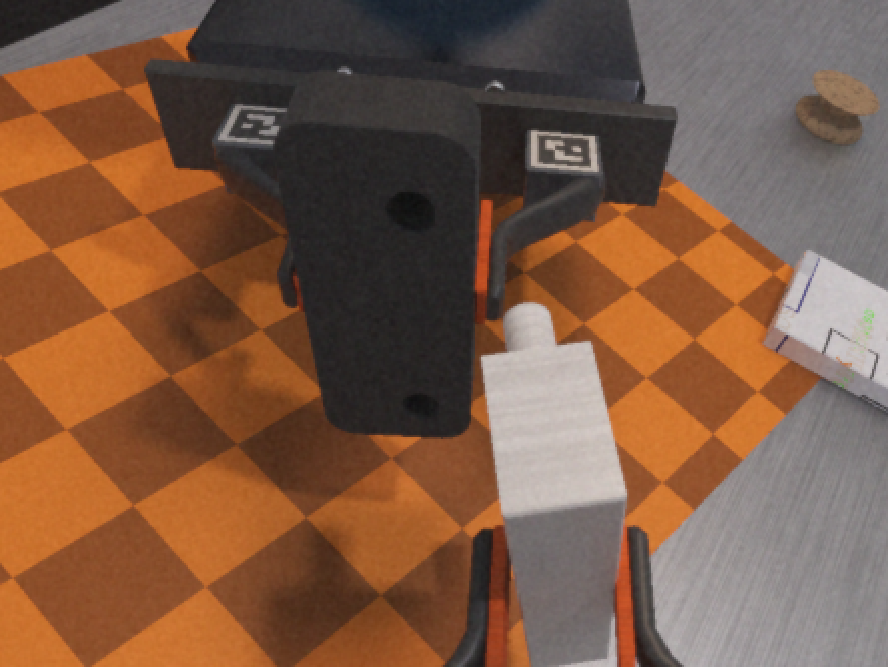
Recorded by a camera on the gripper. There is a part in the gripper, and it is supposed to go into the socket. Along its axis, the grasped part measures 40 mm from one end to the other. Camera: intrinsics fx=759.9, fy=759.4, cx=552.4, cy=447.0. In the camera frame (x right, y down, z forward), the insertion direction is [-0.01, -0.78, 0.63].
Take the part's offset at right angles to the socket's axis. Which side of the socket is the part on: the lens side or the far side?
the far side
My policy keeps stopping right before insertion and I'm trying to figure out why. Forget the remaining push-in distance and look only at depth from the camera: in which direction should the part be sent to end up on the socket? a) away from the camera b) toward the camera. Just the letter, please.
b
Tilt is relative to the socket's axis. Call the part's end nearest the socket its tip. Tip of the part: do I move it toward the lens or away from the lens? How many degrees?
Away from the lens, 5°
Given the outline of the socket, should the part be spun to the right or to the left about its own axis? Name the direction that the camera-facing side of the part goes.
right
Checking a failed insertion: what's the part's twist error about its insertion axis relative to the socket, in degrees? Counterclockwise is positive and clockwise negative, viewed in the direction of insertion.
8°
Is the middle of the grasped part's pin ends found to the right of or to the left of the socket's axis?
right
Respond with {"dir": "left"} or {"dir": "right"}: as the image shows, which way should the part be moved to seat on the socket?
{"dir": "left"}
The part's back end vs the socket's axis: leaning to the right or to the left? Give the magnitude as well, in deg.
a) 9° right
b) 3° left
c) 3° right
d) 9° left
a
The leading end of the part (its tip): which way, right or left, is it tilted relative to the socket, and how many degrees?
Left, 9°
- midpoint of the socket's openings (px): [416, 322]
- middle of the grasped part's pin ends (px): [533, 403]
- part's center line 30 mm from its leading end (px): [559, 549]
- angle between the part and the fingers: 10°
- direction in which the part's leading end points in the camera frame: [-0.15, -0.84, 0.53]
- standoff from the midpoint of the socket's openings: 13.0 mm
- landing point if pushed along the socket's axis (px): [533, 354]
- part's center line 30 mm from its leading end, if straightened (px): [533, 541]
